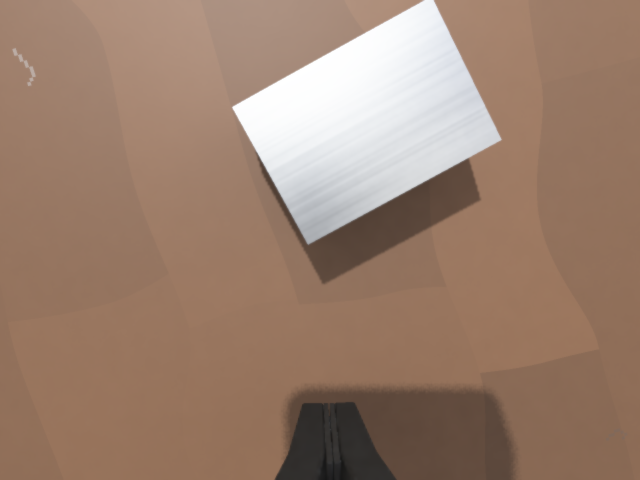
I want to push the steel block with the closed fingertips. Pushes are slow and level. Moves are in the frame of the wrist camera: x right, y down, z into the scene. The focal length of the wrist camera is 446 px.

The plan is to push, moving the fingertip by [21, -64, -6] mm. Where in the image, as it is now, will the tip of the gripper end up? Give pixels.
[438, 143]

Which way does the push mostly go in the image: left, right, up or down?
up

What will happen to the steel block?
It slides, and turns counterclockwise by about 25° (seen from above).
